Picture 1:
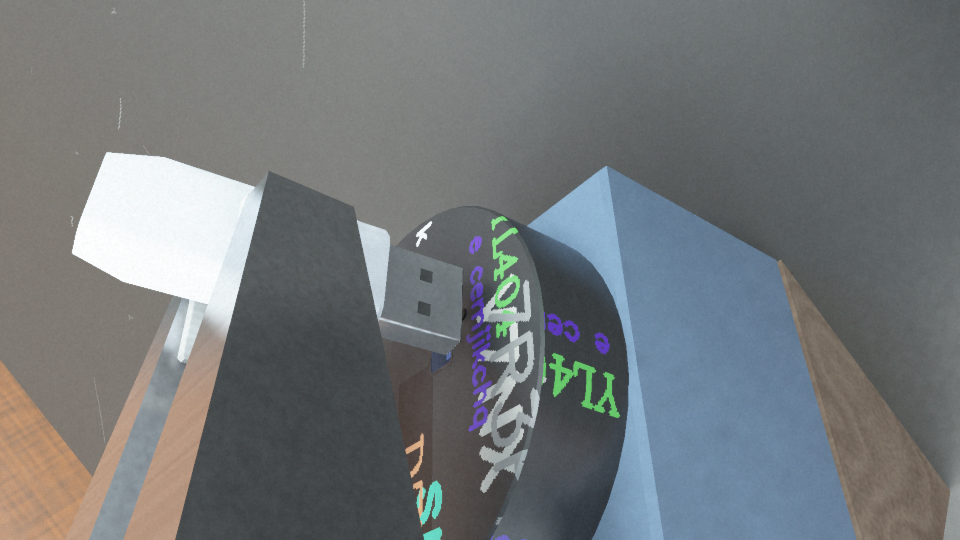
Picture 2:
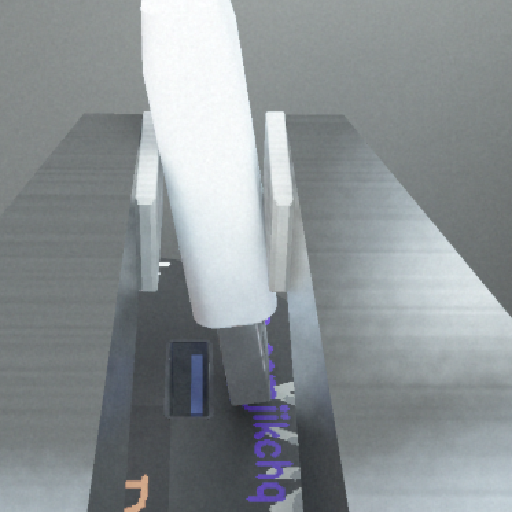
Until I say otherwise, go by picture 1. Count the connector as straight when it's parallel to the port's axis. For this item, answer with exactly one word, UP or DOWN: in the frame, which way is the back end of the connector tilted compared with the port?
DOWN

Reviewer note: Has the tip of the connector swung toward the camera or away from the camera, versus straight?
The tip has swung 9.1° toward the camera.

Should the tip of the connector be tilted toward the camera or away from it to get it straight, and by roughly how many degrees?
Away from the camera, 9.1°

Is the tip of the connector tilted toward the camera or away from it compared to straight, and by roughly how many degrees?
Toward the camera, 9.1°

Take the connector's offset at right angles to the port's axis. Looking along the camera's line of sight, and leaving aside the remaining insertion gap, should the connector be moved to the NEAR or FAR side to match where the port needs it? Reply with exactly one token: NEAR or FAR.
FAR

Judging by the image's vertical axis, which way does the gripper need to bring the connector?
Down

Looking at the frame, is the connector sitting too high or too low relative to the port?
Too high

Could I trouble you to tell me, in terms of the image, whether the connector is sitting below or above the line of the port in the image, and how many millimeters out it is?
Above, 3.2 mm
